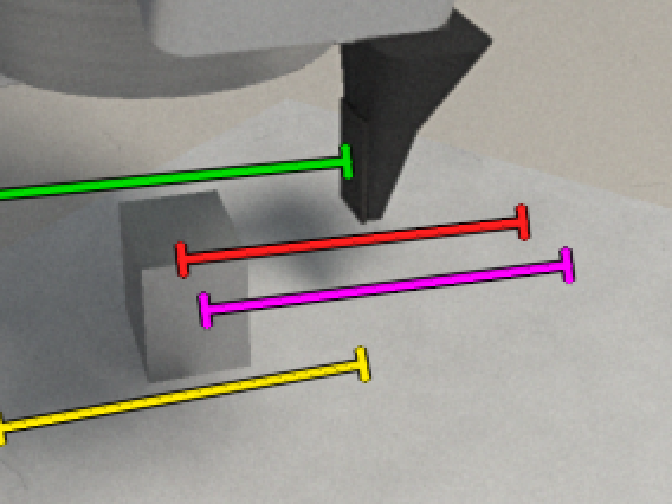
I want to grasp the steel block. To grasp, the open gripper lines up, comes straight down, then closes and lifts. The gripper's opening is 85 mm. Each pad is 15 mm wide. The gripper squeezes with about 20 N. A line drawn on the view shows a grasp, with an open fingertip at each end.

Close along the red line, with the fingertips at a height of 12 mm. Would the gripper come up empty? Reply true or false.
true
